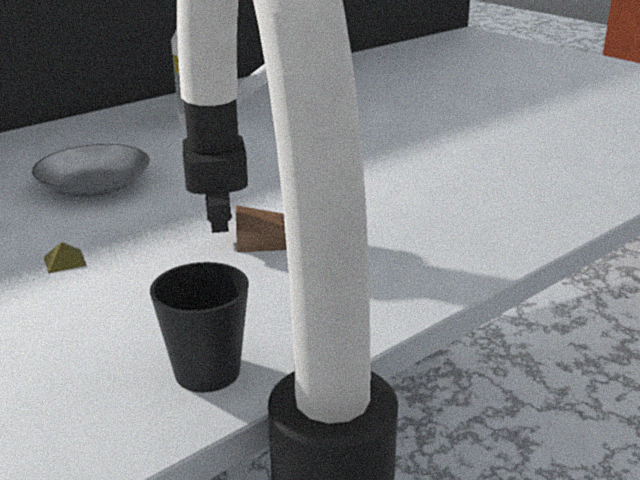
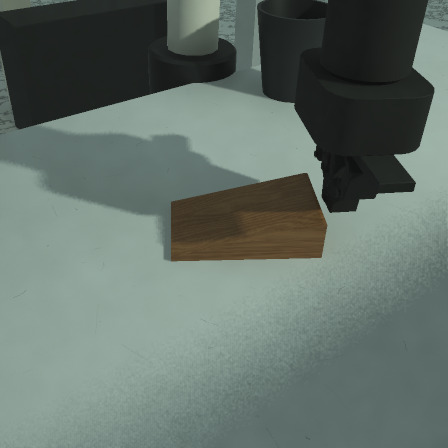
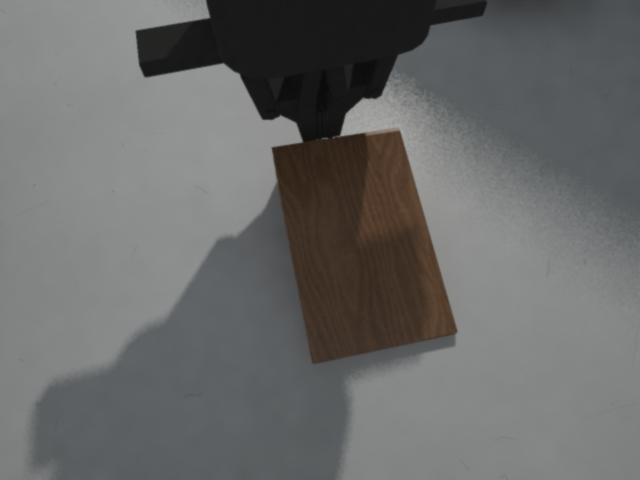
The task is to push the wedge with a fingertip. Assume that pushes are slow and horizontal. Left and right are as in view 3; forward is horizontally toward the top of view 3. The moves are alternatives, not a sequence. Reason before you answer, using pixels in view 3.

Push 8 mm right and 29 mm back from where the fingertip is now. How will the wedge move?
Center of mass: [351, 218]
Path: [317, 126] to [335, 175]
Looking along the push, its line passes 2 mm right of the center of mass.
That leaves almost no lever to turn it.
Answer: It slides along with almost no turn.

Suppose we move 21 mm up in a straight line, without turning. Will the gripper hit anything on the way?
Path of the gripper's tip: [317, 126] to [316, 91]
Height above the table: 16 mm to 36 mm
Nothing is in the way.
Answer: No.
